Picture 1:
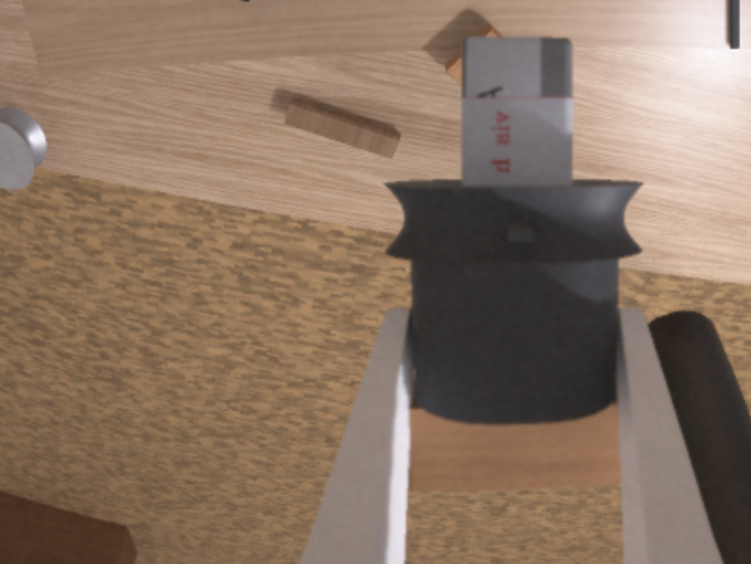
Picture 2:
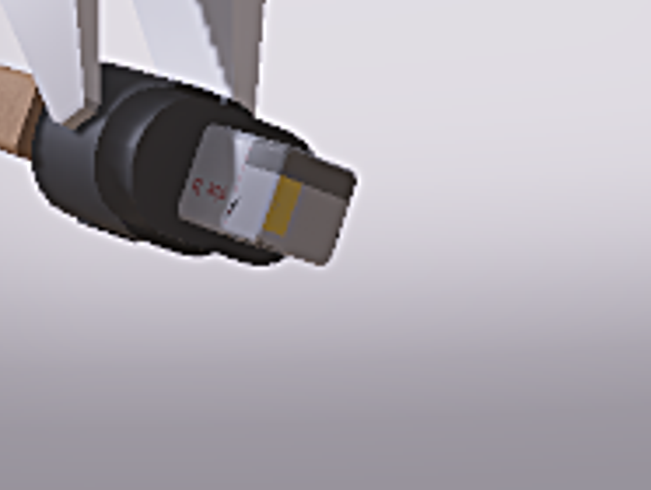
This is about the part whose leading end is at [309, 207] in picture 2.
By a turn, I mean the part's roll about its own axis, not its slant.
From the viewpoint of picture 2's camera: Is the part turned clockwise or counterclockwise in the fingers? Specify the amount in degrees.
counterclockwise, 5°
